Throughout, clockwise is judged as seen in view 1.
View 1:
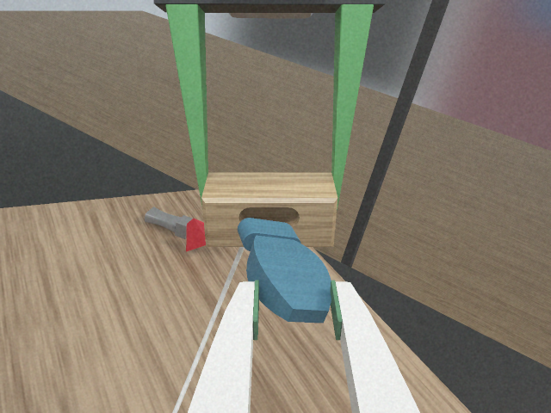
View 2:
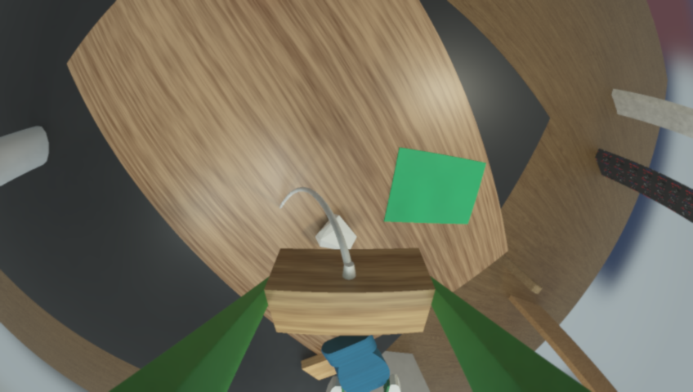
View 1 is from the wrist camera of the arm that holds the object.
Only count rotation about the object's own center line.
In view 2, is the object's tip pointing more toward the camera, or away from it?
toward

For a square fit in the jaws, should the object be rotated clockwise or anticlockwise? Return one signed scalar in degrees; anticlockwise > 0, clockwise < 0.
+18
